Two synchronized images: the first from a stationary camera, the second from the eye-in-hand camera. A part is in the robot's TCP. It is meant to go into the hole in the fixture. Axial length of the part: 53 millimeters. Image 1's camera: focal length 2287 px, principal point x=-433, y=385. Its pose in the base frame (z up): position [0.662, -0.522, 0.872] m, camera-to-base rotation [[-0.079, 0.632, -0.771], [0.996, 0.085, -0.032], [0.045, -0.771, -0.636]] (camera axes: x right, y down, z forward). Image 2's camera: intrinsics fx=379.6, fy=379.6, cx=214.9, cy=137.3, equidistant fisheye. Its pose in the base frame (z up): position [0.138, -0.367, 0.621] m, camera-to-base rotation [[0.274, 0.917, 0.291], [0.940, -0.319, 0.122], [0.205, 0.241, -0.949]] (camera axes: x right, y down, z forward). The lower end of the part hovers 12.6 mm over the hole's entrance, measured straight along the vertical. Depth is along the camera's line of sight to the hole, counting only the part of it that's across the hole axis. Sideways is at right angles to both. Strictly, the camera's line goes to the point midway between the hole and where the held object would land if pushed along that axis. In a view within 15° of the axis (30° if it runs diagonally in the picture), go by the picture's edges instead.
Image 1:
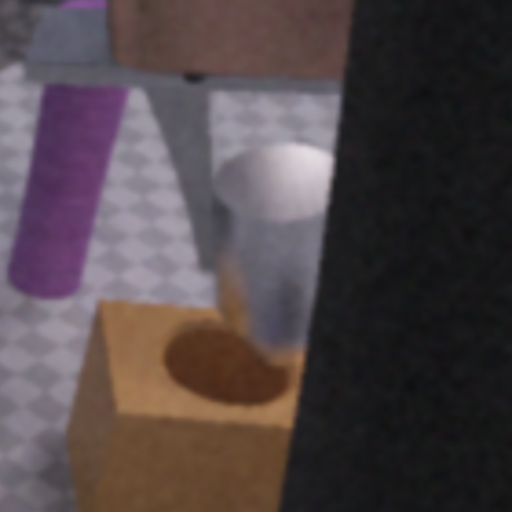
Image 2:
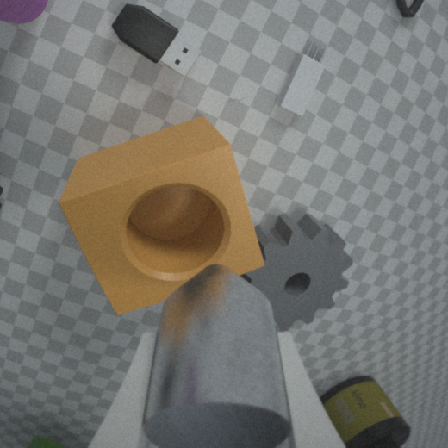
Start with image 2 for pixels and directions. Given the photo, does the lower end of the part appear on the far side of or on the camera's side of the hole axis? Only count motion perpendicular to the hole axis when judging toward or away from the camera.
Far side
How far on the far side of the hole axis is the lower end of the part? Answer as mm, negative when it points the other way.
10.8
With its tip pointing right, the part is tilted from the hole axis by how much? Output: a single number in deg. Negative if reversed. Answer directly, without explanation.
13
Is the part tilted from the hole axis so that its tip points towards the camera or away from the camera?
Towards
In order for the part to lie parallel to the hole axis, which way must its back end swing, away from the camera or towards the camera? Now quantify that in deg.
Towards, 3°
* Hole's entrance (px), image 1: x=227, y=361
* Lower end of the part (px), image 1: x=276, y=353
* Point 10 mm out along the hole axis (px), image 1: x=236, y=330
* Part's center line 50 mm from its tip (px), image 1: x=279, y=191
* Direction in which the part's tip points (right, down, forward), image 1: [0.18, 0.75, 0.64]
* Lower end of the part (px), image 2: x=217, y=276
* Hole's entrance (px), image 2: x=176, y=235
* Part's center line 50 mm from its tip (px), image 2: x=216, y=425
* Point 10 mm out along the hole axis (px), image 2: x=180, y=251
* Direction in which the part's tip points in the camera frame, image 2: [0.00, -0.34, 0.94]
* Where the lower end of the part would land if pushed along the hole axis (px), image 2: x=209, y=255
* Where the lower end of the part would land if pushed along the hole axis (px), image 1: x=264, y=392
